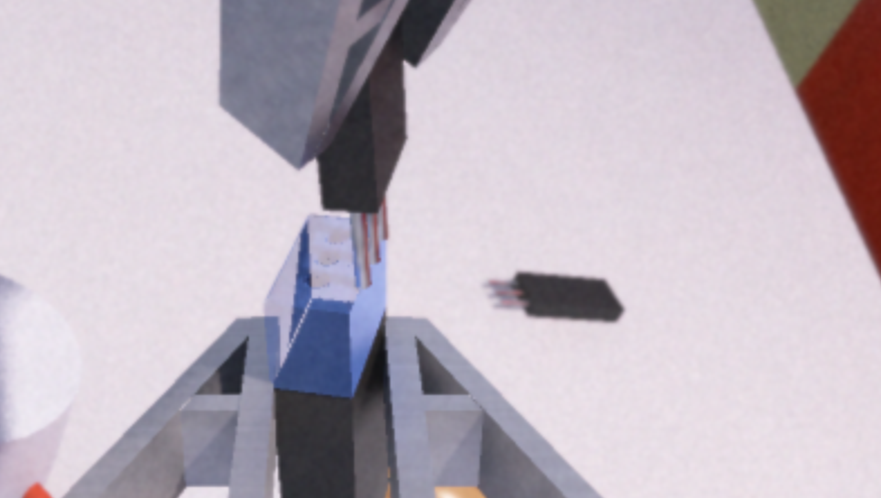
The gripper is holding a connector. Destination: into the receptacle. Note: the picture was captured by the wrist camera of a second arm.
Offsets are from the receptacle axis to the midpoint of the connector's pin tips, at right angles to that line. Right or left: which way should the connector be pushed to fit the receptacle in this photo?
It should be pushed to the left.
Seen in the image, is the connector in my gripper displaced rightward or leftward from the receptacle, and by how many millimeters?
Rightward, 4 mm
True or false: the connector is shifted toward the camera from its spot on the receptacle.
True
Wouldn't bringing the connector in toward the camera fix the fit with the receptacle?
No
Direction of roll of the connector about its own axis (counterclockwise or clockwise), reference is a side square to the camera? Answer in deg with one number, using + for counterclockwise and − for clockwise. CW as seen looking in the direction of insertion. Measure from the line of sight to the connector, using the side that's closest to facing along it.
-15
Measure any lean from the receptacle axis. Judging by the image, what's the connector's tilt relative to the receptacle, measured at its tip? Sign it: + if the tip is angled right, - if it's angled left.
3°
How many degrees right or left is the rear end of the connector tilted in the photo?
3° left.
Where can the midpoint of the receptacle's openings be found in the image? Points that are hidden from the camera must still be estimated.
(327, 257)
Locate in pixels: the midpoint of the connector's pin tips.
(372, 259)
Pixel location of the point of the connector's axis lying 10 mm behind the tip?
(365, 156)
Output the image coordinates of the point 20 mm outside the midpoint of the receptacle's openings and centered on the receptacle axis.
(317, 34)
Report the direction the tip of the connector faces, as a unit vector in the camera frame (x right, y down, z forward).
[0.08, 0.76, 0.65]
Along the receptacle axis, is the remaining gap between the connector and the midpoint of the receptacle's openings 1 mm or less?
yes
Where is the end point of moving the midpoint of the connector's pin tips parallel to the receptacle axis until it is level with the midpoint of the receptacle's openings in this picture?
(372, 262)
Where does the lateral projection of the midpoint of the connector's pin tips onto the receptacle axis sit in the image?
(327, 254)
